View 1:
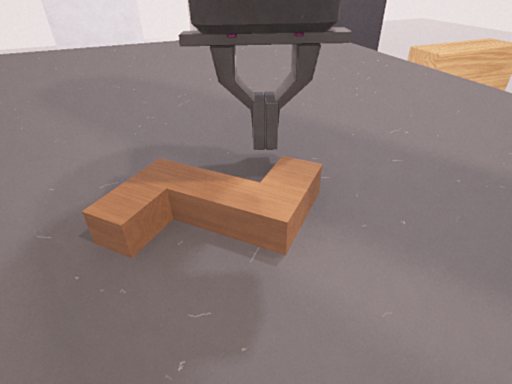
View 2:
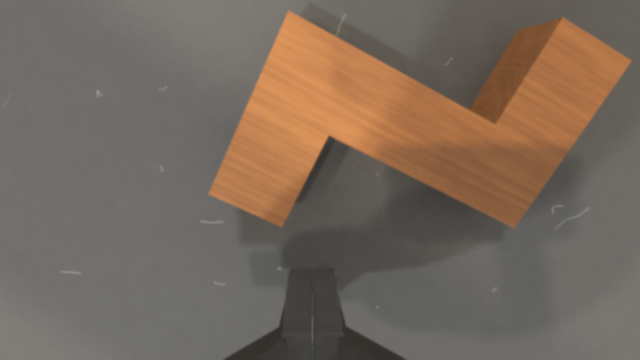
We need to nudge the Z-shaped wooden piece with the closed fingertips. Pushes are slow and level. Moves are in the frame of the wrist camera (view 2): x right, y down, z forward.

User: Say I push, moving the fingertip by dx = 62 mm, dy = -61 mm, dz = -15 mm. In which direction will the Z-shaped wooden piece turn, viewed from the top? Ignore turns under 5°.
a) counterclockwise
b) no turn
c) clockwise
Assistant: a
